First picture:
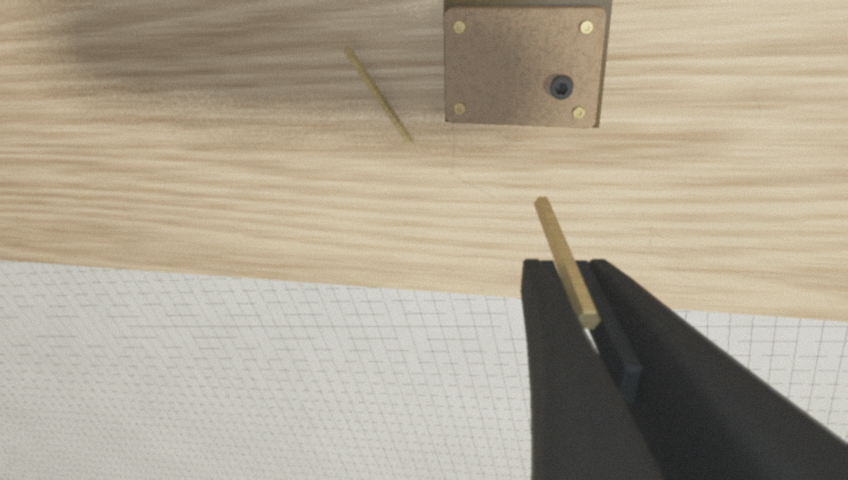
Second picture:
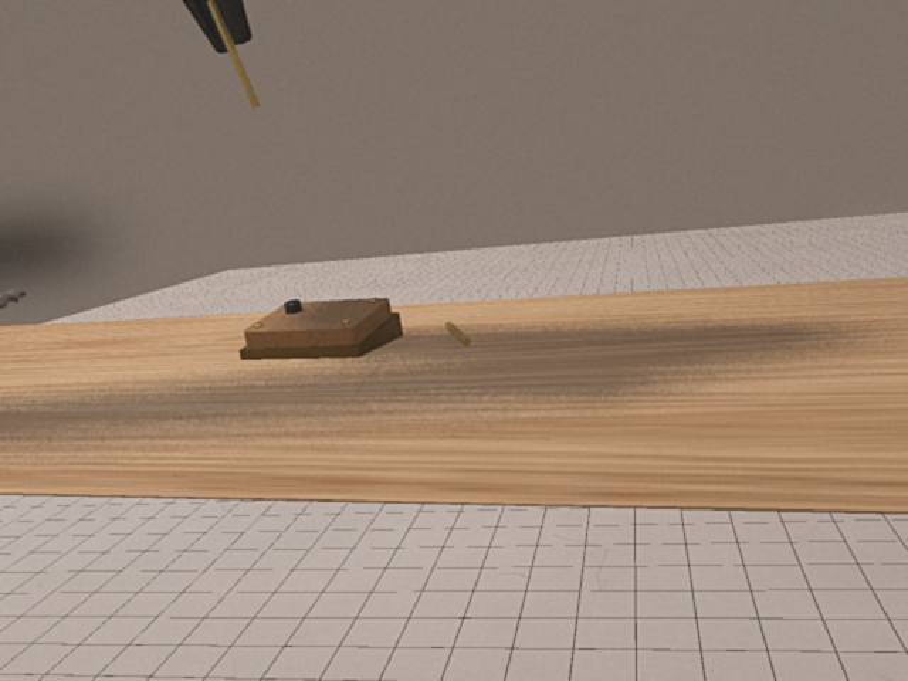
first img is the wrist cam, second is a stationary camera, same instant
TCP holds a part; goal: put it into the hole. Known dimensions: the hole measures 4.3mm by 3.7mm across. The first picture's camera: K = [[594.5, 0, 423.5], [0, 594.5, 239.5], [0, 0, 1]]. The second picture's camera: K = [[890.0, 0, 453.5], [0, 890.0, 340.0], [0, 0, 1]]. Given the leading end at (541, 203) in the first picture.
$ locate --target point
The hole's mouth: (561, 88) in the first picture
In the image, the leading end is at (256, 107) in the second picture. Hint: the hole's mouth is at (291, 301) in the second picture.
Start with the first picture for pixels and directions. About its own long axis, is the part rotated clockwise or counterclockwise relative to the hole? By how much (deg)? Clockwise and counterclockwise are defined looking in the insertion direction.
2 degrees clockwise

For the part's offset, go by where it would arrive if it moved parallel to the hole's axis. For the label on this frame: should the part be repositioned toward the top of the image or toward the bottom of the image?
Top

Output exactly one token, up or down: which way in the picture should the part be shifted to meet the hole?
up

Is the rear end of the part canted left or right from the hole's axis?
right

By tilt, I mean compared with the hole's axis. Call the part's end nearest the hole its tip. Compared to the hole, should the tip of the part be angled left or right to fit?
Right.
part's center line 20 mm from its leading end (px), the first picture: (559, 247)
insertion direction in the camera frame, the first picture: [0.25, -0.45, 0.86]
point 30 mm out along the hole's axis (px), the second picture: (276, 232)
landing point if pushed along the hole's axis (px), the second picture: (298, 297)
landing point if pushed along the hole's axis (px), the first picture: (560, 106)
